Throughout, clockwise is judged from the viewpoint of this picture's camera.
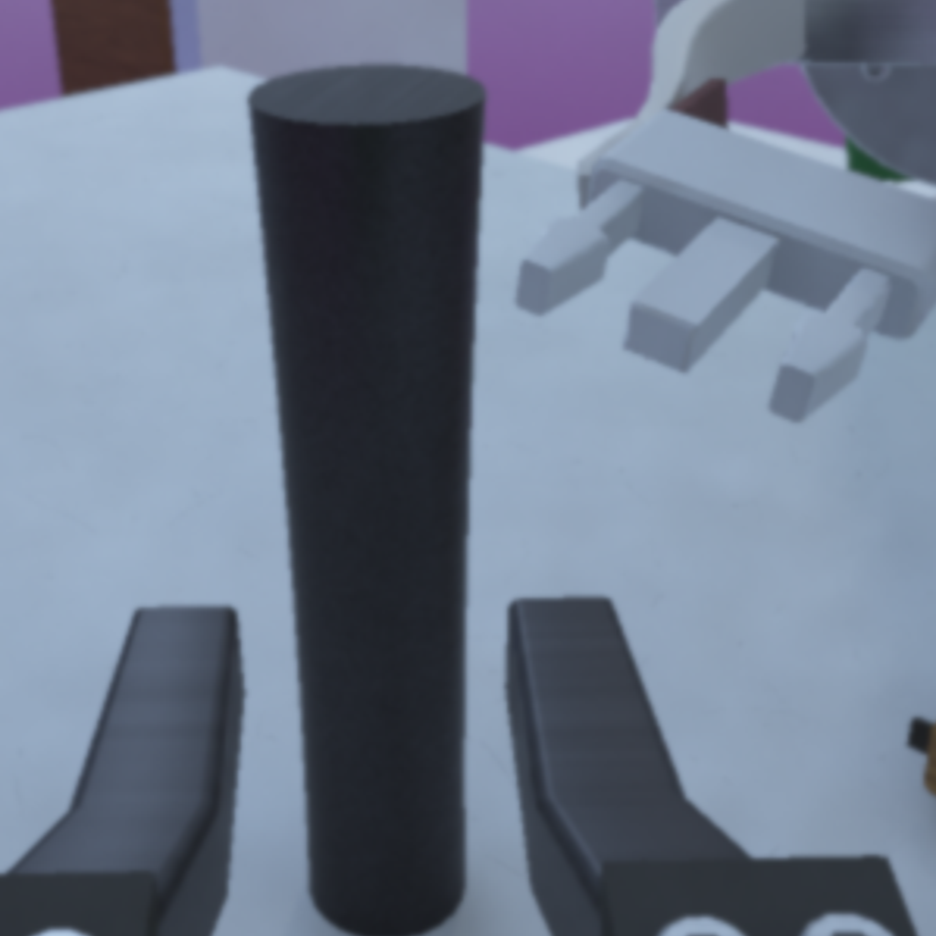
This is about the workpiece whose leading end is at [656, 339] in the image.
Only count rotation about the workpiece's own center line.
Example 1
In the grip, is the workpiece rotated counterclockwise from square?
No
